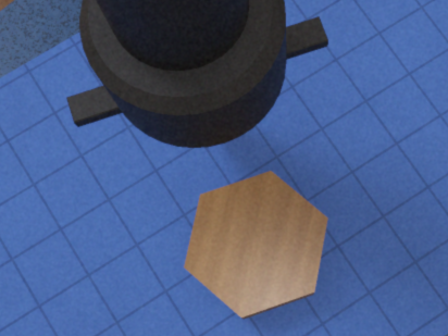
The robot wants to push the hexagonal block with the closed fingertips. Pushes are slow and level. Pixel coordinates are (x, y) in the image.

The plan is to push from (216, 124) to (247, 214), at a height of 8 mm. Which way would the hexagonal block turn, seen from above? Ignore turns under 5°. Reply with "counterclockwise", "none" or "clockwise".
none
